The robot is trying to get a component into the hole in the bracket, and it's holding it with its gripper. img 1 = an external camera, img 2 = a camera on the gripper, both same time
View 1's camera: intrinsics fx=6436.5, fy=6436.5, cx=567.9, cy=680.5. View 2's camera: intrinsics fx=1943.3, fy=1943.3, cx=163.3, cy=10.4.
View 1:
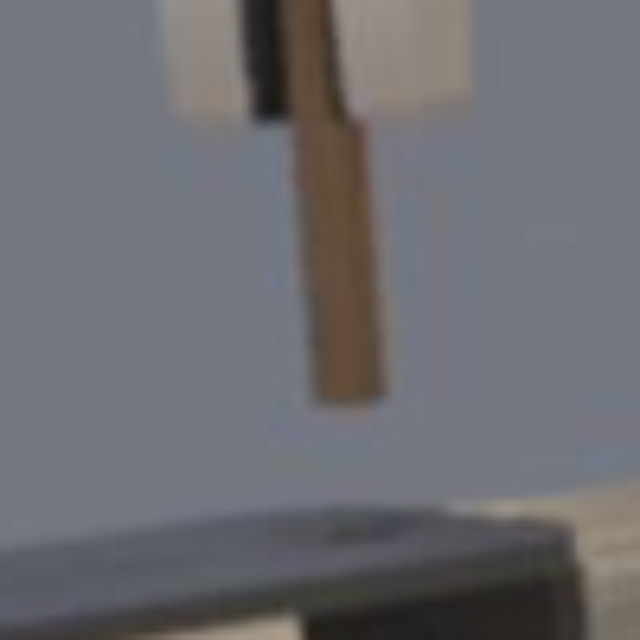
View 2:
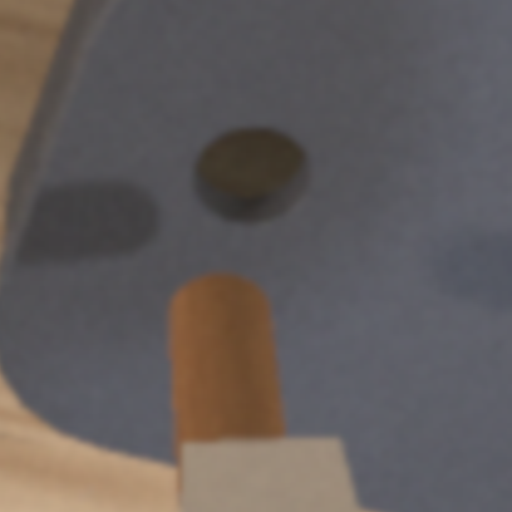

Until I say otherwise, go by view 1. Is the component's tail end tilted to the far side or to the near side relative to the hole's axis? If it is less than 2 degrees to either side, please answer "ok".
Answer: ok
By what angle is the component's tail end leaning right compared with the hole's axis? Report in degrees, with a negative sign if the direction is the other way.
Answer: 0
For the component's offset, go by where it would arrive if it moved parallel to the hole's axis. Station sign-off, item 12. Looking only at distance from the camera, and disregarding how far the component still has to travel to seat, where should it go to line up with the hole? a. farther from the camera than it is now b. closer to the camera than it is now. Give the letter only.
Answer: b
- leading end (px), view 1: (350, 403)
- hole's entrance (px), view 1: (365, 533)
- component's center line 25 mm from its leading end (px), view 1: (324, 70)
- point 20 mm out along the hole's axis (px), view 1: (344, 266)
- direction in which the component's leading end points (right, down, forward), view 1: [0.07, 0.99, 0.13]
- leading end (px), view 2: (219, 309)
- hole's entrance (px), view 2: (252, 177)
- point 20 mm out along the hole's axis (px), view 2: (279, 406)
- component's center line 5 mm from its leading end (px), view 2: (224, 369)
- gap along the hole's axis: 0.95 cm
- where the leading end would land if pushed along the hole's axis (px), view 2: (210, 208)
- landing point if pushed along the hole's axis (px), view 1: (360, 528)
